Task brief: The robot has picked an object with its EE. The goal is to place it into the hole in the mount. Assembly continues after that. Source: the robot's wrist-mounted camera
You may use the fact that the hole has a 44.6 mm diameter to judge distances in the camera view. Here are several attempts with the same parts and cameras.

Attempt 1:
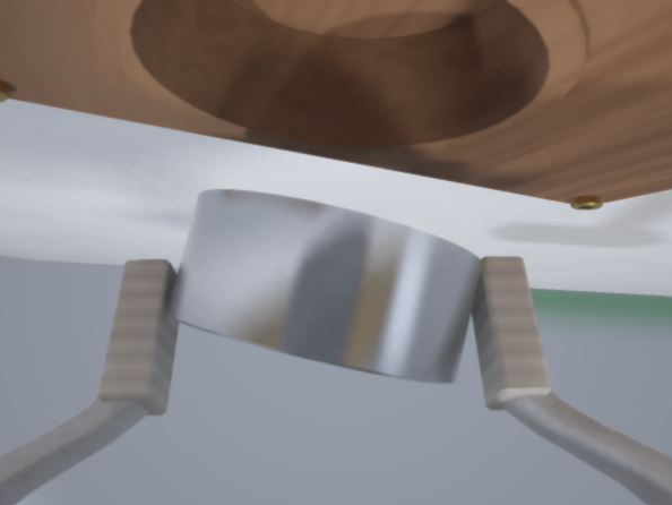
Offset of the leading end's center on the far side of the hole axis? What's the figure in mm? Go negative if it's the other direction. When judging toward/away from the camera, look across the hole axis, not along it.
23
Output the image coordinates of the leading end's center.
[339, 235]
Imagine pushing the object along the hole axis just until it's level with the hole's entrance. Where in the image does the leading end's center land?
[346, 147]
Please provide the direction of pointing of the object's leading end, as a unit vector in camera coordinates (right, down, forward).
[0.23, -0.97, 0.08]

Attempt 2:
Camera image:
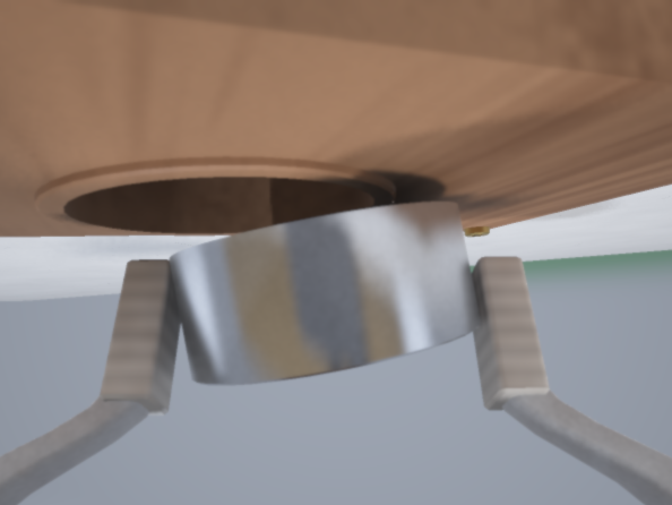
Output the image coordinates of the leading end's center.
[315, 234]
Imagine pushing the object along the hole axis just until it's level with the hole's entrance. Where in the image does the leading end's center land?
[314, 208]
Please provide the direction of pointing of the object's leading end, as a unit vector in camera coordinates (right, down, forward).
[-0.19, -0.98, 0.01]

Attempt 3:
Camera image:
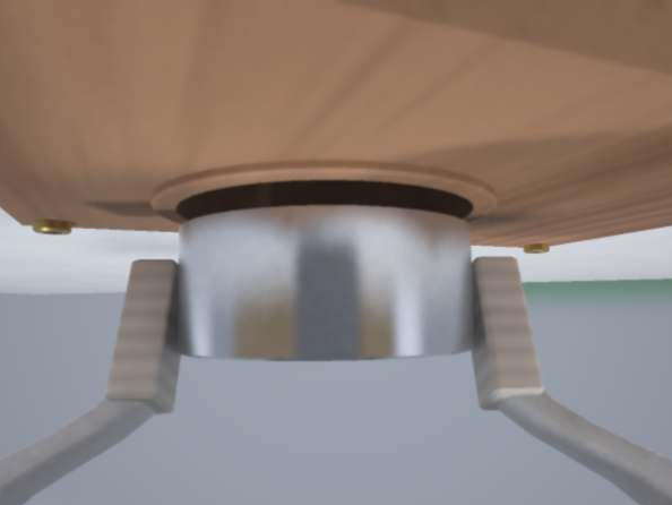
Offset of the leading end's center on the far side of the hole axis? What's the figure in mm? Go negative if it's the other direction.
0
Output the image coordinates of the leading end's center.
[326, 234]
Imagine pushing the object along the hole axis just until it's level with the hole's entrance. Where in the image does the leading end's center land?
[326, 215]
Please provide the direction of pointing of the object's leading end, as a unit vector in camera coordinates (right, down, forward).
[-0.01, -1.00, 0.08]

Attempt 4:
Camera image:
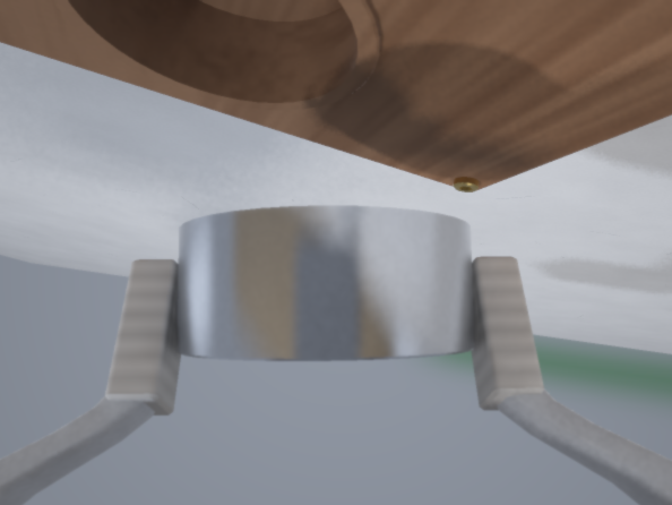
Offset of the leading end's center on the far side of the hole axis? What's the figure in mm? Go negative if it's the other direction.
1
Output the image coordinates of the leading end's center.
[326, 234]
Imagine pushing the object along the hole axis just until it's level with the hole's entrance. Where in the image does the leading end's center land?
[354, 72]
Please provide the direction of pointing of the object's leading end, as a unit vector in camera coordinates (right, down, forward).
[-0.01, -1.00, 0.08]

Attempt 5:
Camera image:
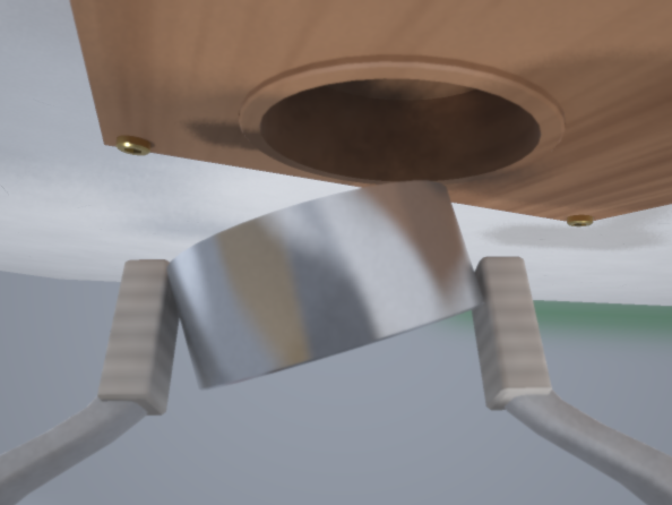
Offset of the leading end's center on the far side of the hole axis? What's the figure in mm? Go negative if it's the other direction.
-3
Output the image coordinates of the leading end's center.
[310, 236]
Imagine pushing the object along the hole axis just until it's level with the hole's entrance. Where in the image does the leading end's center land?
[317, 130]
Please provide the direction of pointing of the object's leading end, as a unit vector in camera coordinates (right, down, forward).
[-0.29, -0.95, 0.10]

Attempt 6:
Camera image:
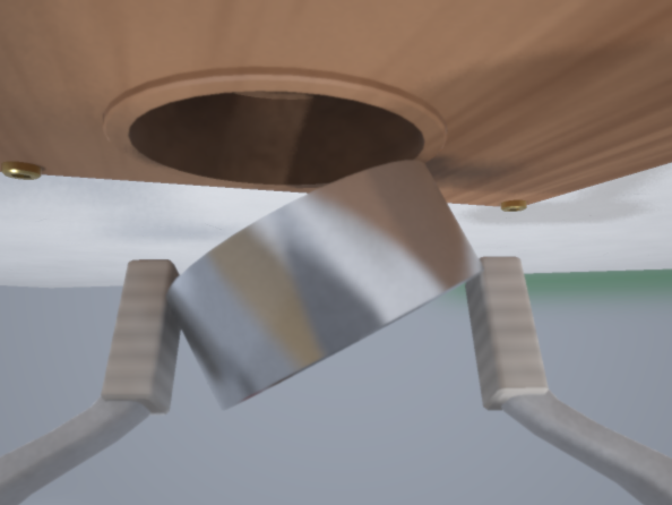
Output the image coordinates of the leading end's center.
[301, 238]
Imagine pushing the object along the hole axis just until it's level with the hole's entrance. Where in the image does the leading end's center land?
[300, 150]
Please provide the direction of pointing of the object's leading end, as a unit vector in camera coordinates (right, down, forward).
[-0.47, -0.88, 0.11]
